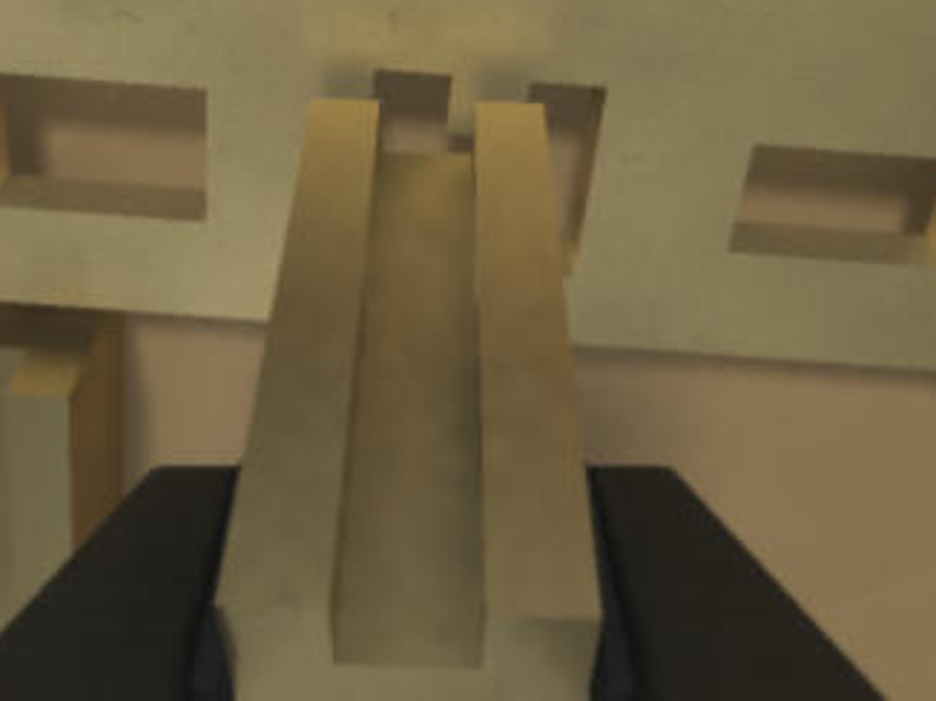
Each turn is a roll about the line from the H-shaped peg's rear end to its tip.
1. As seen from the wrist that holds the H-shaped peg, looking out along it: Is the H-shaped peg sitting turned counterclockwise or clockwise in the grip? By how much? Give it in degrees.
0°
